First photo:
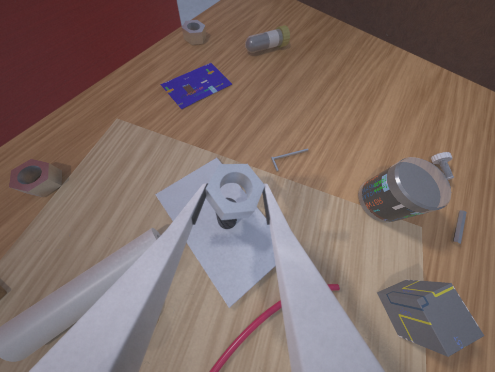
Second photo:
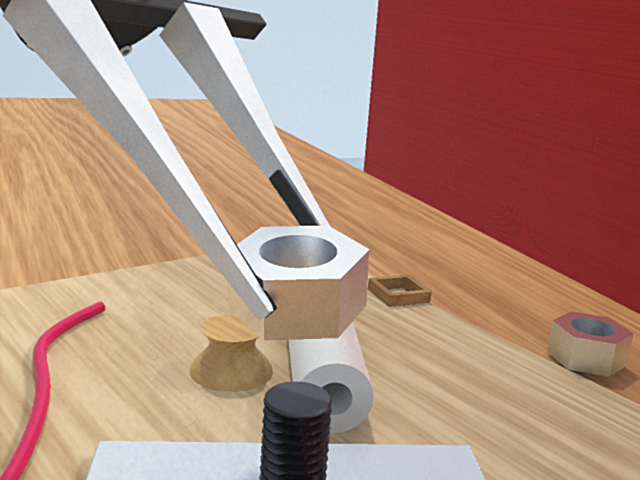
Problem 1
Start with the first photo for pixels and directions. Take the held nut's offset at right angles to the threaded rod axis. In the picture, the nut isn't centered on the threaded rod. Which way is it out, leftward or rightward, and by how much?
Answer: Rightward, 3.9 mm
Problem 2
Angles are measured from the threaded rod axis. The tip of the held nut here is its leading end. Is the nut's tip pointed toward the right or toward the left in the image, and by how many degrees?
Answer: Toward the left, 7°
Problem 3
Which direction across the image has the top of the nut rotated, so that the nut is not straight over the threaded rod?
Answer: Right
